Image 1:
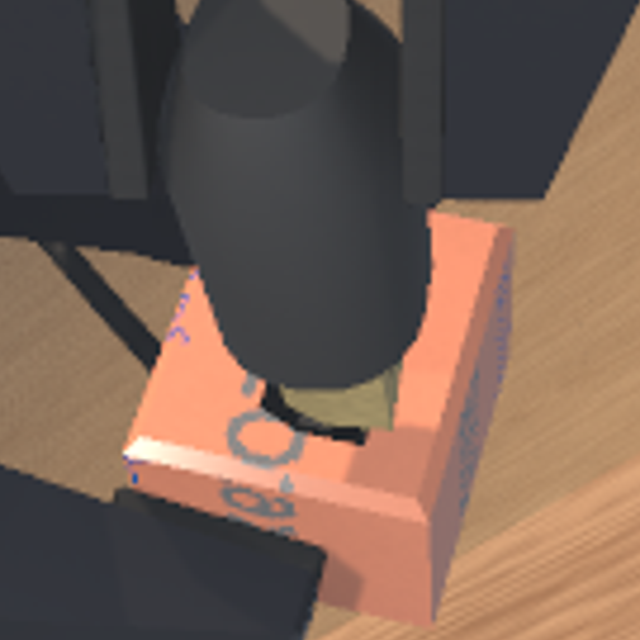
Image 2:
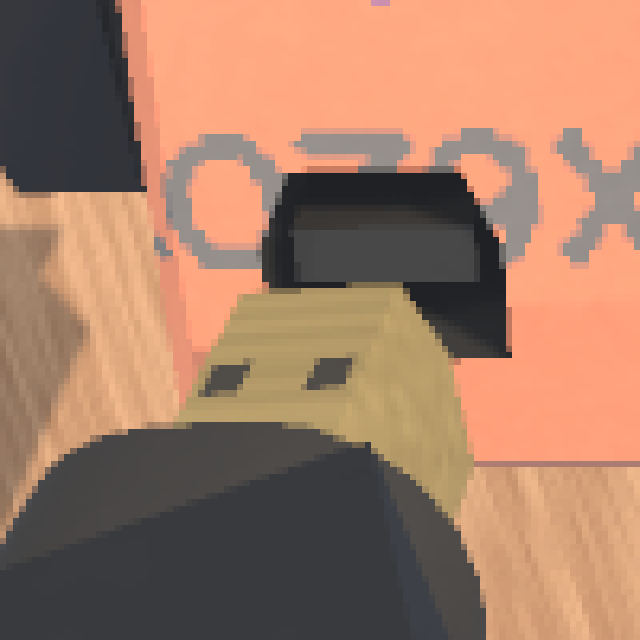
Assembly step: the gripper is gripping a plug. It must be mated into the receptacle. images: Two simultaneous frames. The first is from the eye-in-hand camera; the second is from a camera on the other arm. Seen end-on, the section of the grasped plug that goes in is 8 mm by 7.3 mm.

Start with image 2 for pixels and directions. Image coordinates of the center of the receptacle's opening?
(382, 267)

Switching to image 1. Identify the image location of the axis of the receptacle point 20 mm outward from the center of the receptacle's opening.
(305, 208)

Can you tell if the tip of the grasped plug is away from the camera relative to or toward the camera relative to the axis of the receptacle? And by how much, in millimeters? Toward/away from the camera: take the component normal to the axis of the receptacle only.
2 mm toward

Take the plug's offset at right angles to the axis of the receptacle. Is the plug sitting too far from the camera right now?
No

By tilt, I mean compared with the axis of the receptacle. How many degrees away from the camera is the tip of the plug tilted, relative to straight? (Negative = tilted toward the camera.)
5°

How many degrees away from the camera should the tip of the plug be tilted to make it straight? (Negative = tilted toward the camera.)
-5°

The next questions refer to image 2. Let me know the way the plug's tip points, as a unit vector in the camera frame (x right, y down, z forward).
[0.08, -0.57, 0.82]

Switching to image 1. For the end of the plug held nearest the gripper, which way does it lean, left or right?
left

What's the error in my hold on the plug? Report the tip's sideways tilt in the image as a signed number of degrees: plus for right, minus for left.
4°

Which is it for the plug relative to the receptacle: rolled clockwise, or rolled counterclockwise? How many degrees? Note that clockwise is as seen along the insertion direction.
7 deg counterclockwise

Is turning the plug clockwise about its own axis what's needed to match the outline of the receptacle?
Yes

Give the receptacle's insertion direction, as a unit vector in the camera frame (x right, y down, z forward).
[-0.03, 0.50, 0.87]

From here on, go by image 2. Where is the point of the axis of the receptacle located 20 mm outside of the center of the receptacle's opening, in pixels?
(300, 639)

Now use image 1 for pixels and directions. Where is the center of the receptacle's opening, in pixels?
(325, 381)

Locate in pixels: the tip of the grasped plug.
(346, 372)

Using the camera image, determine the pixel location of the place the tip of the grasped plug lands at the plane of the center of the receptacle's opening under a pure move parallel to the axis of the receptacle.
(349, 400)

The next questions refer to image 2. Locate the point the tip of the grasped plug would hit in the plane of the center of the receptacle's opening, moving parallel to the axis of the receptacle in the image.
(357, 316)

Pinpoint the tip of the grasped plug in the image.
(343, 376)
